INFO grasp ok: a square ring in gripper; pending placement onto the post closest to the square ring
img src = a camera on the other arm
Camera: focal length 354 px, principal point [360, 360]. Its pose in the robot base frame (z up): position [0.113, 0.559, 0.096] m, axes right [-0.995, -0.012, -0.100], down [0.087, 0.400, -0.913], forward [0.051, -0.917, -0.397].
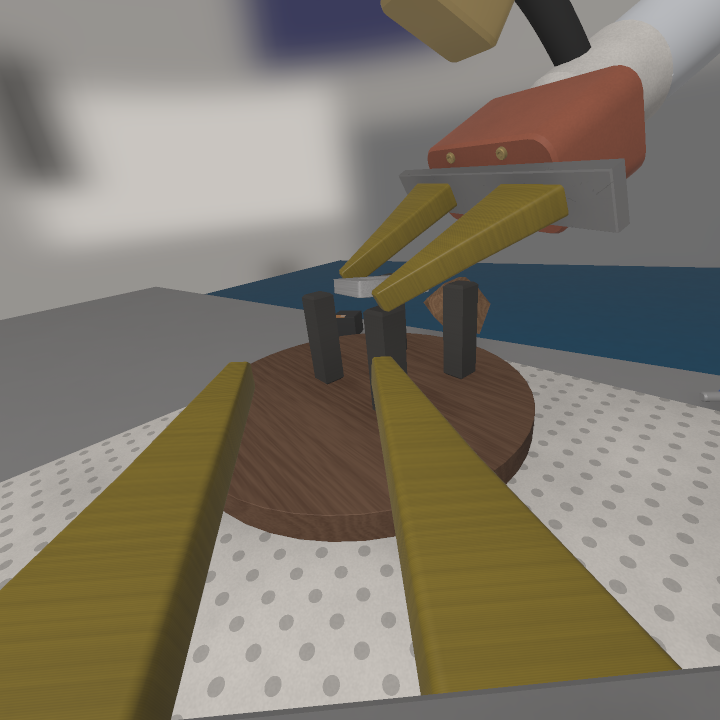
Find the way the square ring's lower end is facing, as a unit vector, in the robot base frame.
[0.05, 0.14, -0.99]
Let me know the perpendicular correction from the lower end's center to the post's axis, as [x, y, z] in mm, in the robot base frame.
[-1.2, -0.8, 0.0]
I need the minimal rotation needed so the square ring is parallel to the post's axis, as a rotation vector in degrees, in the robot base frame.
[-8, 3, 0]
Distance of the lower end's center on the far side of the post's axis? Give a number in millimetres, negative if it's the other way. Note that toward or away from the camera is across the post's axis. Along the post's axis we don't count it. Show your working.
Lower end at [379, 292], post at [383, 308]
Gap along the axis ≈ 7.8 mm
Pushed straight on, it lands at [380, 308]
Its miss has a component of 0.5 px nearer to the camera
Scale that way ≈ 0.56 px/mm
Offset = 0.5 / 0.56 = 0.9 mm
Answer: -0.9
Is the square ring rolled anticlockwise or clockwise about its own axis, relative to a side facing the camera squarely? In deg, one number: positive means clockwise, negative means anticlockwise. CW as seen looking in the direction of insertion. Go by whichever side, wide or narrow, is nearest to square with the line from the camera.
-25
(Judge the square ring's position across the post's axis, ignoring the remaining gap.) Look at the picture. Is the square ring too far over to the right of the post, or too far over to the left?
left
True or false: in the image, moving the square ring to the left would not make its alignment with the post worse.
False
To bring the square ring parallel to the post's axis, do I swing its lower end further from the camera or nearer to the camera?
further
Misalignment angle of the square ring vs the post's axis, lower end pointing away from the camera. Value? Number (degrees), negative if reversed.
-8
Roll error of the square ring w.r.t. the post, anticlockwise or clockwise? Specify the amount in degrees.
clockwise, 16 degrees
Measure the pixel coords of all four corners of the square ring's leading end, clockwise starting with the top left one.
[333, 293], [395, 288], [430, 291], [359, 298]
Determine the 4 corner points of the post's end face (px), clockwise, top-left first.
[367, 309], [383, 303], [399, 306], [382, 312]
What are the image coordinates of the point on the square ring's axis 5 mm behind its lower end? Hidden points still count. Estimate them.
[378, 281]
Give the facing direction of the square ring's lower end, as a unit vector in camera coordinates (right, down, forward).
[0.05, 0.96, 0.27]
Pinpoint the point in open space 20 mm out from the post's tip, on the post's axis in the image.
[379, 265]
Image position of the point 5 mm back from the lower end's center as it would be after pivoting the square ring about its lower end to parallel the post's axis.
[378, 281]
